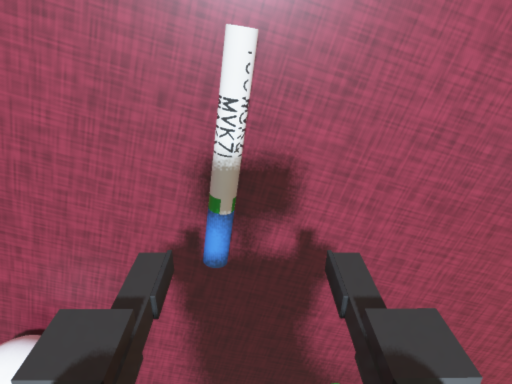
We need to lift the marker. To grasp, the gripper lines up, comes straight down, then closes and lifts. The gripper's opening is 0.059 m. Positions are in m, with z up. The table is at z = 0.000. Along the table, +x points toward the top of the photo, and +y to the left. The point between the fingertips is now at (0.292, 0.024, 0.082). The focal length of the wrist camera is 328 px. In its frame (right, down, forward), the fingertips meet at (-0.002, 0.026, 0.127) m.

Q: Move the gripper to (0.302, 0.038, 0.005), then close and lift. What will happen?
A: It's held firmly, and lifts cleanly.
